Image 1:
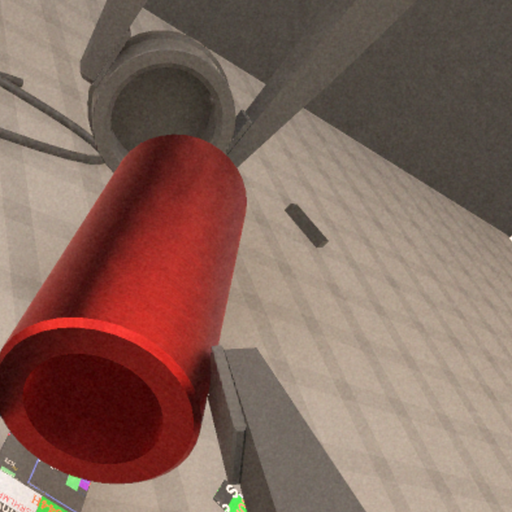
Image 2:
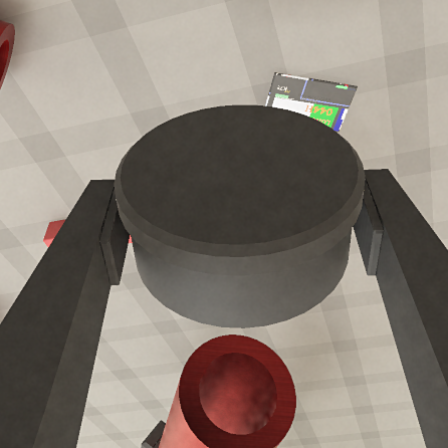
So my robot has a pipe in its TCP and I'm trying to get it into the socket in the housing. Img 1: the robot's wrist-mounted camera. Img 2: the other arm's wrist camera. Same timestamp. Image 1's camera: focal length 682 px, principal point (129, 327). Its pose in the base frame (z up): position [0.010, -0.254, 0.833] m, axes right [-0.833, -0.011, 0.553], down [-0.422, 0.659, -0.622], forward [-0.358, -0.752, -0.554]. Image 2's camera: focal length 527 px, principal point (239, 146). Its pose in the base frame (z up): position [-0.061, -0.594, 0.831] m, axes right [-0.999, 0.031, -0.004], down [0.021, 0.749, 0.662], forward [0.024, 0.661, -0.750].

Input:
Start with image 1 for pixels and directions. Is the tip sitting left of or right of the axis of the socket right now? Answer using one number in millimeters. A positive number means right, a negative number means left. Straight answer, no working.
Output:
-3.2

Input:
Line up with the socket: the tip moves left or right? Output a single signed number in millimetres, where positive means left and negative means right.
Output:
-3.2

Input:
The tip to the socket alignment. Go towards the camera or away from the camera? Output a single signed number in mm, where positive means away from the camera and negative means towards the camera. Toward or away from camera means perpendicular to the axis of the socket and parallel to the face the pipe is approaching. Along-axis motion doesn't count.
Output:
1.3

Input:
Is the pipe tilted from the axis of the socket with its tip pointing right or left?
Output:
Right
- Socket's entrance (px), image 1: (164, 124)
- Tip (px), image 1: (177, 201)
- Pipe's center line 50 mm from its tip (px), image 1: (140, 293)
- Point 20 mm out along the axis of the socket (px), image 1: (170, 143)
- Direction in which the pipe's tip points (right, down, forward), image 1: [0.22, -0.56, 0.80]
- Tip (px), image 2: (238, 391)
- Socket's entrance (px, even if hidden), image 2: (241, 240)
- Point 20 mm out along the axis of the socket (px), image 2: (243, 295)
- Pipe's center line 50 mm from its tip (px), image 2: (212, 443)
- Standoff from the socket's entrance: 67.8 mm
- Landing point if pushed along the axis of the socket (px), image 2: (230, 236)
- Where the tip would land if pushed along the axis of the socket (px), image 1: (155, 124)
